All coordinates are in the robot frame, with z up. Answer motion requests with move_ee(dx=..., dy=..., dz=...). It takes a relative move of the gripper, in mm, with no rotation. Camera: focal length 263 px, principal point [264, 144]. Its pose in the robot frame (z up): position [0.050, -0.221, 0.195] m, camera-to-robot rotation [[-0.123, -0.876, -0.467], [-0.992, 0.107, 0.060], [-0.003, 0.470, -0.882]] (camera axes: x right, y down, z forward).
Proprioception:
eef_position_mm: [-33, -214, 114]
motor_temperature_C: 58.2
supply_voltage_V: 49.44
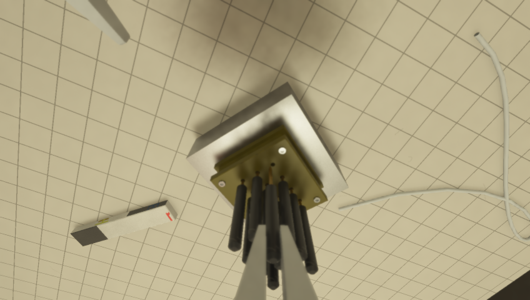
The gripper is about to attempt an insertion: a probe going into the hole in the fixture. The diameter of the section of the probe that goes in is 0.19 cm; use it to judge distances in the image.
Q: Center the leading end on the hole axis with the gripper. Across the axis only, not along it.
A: move_ee(dx=1, dy=-2, dz=0)
